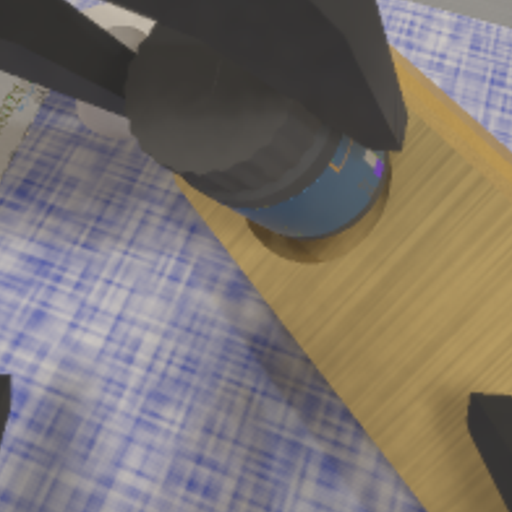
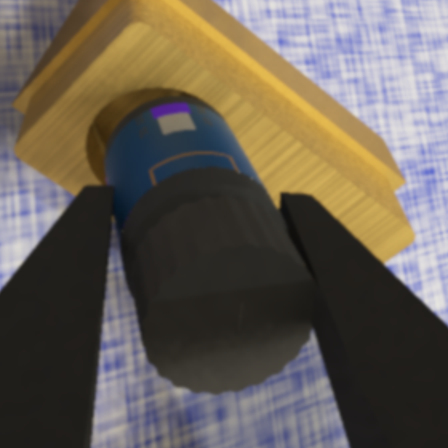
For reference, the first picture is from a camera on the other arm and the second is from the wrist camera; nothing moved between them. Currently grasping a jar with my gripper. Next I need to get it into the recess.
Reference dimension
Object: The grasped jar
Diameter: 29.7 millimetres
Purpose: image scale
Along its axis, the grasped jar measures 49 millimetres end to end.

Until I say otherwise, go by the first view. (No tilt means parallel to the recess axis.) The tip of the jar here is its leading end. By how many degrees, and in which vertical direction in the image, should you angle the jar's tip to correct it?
9° up
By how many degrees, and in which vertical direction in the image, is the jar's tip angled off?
9° down
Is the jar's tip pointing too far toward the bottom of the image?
Yes
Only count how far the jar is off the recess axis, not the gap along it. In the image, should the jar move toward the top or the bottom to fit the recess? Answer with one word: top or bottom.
bottom
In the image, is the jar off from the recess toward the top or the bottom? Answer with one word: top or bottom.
top
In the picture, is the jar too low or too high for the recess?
It's too high in the picture.
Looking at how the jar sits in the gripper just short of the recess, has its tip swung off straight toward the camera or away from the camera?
Its tip has swung 9° away from the camera.
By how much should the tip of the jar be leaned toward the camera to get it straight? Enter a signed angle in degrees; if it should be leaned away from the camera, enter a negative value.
9°
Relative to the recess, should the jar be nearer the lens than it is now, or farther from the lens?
Farther
